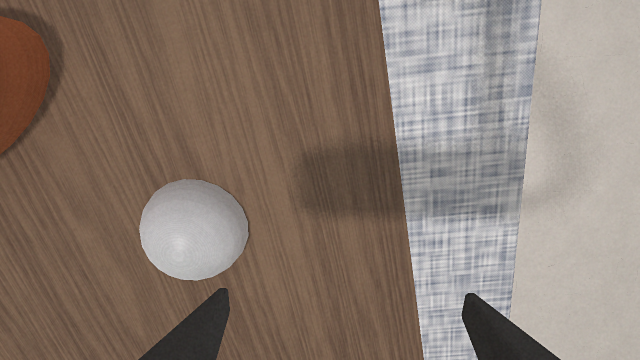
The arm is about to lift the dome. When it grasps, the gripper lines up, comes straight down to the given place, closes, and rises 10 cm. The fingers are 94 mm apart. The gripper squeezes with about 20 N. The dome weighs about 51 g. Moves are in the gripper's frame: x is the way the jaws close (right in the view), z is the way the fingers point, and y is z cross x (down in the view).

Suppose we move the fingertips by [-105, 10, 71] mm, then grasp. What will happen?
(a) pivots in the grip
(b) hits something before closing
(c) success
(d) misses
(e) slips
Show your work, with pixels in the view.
Open fingertips: [81, 227] and [240, 230]
Their height above the table: 26 mm
Way in: clear.
The fingers overlap it by 8 mm from their tips.
They meet a corner or a slope.
That's too steep for friction to hold.
Answer: e
